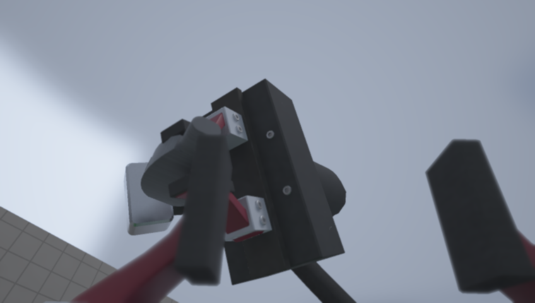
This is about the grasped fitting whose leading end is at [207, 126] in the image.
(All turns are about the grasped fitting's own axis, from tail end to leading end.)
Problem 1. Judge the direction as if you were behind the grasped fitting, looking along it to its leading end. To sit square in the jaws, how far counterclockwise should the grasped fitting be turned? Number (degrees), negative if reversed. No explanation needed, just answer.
-29

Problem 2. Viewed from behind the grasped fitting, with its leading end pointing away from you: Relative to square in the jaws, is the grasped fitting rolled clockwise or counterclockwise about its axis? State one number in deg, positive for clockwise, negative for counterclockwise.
-29
